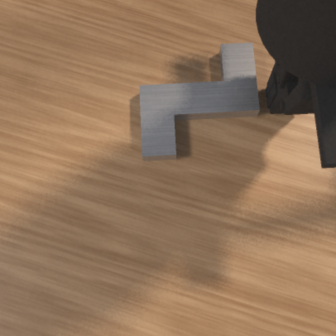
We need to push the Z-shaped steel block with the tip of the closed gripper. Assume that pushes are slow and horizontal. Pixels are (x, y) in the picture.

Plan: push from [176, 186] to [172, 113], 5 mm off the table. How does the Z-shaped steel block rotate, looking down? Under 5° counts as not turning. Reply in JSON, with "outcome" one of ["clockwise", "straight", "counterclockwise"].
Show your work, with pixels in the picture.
In the picture, it goes mostly up.
The center of mass is at [198, 101].
The push's line passes left of the center of mass.
Pushing up, left of the center of mass, turns it clockwise.
Answer: {"outcome": "clockwise"}
